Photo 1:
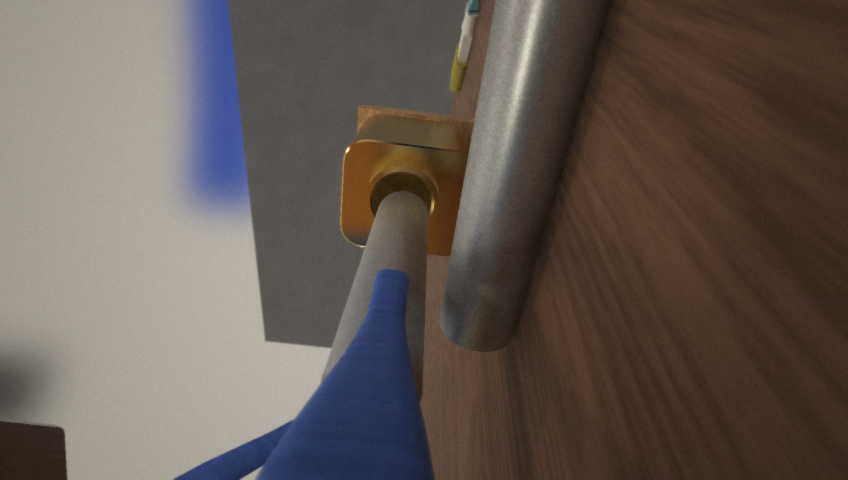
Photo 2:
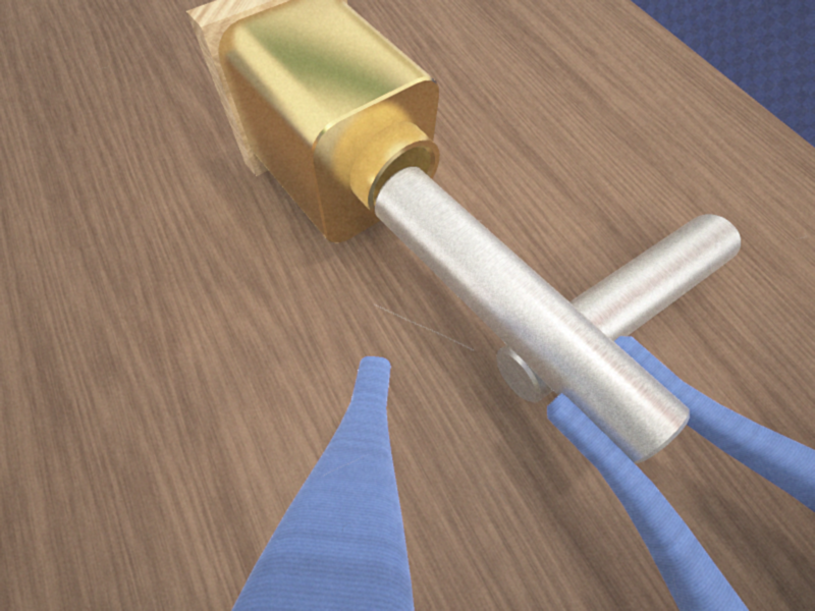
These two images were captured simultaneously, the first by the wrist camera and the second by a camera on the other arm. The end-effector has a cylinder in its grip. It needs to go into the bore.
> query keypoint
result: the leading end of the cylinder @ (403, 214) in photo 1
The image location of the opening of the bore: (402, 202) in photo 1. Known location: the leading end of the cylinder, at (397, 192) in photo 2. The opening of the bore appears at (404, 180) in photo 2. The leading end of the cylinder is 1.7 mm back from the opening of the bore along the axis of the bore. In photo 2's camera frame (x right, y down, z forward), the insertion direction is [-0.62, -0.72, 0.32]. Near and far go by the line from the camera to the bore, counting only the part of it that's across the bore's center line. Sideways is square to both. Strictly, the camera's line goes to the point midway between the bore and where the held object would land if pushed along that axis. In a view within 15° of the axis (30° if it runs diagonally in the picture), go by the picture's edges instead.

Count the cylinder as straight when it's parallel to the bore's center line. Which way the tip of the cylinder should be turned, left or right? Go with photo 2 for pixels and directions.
It should be turned to the right.
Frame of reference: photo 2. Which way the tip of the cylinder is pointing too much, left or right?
It points too much to the left.
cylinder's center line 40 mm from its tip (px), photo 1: (394, 260)
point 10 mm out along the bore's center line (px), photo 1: (400, 212)
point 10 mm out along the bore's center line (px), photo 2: (424, 200)
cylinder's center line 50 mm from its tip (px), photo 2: (513, 301)
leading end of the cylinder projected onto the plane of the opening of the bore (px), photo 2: (394, 188)
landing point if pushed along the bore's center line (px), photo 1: (403, 213)
